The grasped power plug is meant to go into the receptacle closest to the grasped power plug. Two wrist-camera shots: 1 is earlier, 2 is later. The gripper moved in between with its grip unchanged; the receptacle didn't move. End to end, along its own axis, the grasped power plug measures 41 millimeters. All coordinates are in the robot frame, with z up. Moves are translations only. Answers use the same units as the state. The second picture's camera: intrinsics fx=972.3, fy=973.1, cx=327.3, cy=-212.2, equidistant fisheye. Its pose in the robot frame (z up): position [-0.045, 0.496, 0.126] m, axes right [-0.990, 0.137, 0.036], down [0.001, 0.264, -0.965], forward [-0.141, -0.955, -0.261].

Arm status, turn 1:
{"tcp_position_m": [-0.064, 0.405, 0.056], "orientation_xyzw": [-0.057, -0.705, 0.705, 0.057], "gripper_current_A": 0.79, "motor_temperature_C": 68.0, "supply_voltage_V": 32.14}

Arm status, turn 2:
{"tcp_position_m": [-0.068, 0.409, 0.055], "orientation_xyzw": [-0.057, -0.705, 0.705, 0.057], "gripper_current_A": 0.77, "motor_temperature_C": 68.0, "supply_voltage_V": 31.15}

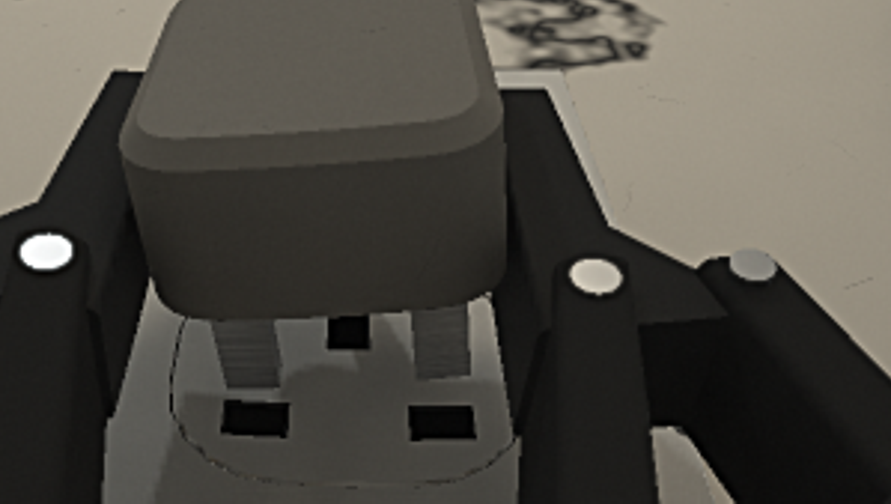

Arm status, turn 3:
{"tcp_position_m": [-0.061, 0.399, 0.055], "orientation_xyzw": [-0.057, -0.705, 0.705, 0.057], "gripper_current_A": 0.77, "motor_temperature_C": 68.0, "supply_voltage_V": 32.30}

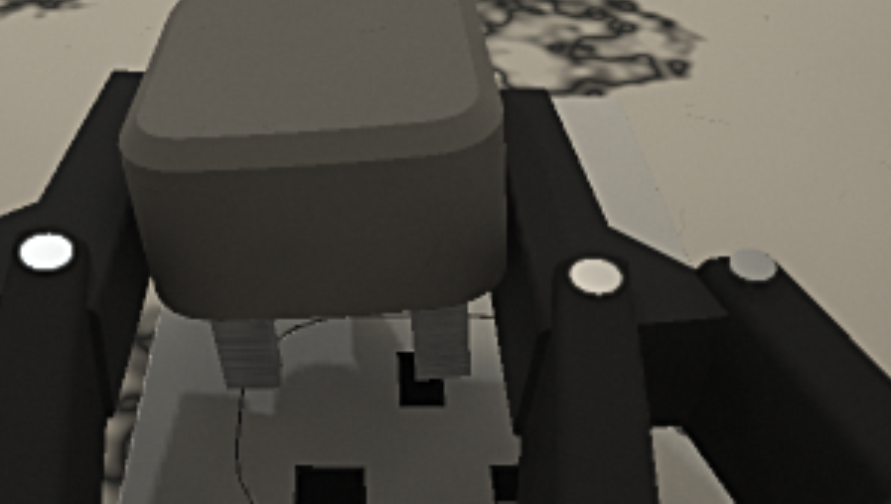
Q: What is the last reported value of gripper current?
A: 0.77 A
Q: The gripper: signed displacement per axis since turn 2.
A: [0.007, -0.010, 0.000]
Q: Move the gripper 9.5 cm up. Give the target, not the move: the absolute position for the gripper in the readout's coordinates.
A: [-0.061, 0.399, 0.150]
